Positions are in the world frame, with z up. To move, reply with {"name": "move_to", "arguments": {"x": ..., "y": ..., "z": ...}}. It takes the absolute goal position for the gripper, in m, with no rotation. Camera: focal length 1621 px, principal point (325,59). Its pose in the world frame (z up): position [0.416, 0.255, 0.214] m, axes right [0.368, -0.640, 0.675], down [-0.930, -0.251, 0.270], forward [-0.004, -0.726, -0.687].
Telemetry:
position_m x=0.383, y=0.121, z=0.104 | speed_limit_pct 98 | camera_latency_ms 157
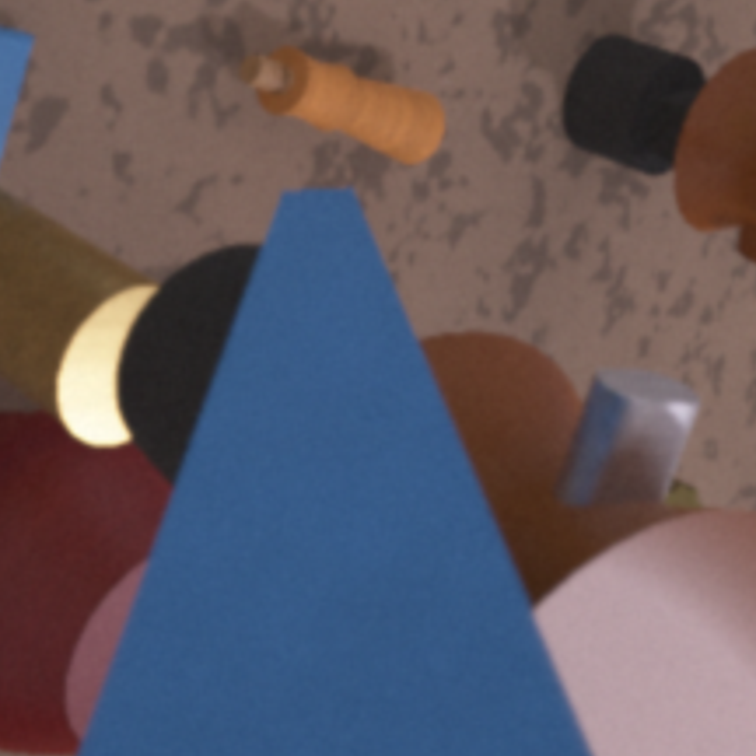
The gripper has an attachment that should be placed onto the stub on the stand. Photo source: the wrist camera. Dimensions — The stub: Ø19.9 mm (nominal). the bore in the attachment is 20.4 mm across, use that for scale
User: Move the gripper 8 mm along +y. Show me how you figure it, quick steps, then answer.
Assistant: Now at x=0.383, y=0.121, z=0.104
Move by x=0.000, y=0.008, z=0.000
x: 0.383 + 0.000 = 0.383
y: 0.121 + 0.008 = 0.129
z: 0.104 + 0.000 = 0.104
So: {"name": "move_to", "arguments": {"x": 0.383, "y": 0.129, "z": 0.104}}
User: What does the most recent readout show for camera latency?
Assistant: 157 ms
